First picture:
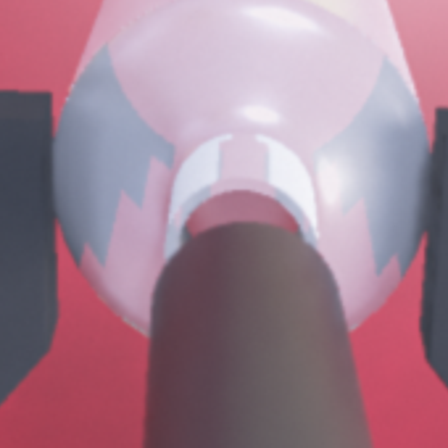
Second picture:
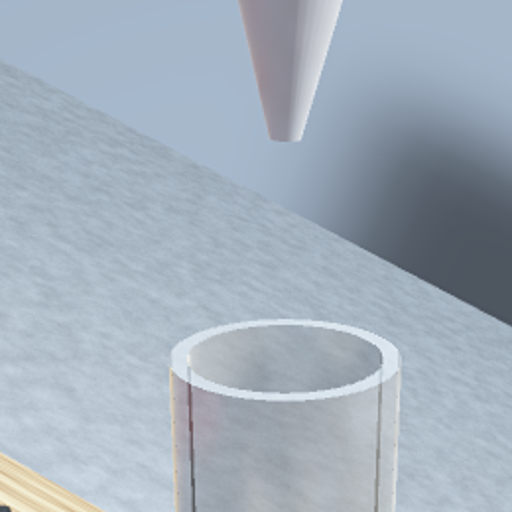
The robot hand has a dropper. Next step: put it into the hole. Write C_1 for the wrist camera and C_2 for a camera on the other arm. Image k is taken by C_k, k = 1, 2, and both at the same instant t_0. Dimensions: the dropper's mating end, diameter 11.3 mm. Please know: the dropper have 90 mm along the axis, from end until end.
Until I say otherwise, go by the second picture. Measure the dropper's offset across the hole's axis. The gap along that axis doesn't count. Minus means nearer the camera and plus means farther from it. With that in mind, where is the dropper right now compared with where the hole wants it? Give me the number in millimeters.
+5.1 mm

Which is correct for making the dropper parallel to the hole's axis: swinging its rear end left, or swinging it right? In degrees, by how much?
Left, 2°
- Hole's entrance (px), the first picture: [241, 252]
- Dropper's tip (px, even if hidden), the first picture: [241, 250]
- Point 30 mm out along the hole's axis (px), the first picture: [239, 355]
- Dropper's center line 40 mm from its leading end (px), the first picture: [254, 409]
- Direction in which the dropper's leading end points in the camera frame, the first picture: [-0.08, -0.47, 0.88]
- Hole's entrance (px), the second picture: [285, 356]
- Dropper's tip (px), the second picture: [285, 138]
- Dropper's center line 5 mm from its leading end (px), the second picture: [287, 64]
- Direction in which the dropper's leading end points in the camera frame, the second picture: [-0.03, 0.89, 0.46]
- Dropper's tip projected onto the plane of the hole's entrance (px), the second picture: [285, 333]
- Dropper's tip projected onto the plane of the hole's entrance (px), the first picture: [242, 207]
